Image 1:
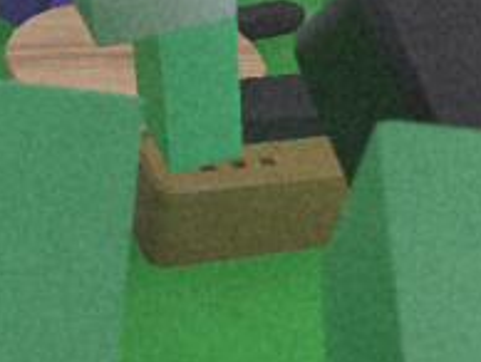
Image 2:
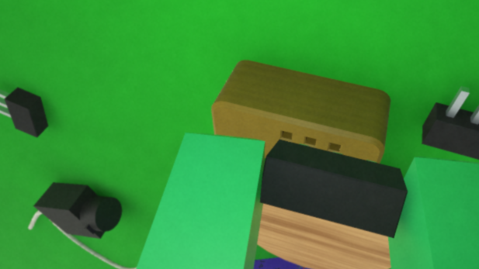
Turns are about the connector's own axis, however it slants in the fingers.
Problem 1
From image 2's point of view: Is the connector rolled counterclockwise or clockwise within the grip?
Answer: Clockwise

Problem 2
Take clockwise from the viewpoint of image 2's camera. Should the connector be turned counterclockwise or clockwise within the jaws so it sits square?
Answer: Counterclockwise

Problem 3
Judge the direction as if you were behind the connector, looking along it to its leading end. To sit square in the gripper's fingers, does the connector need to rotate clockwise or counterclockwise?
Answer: Counterclockwise
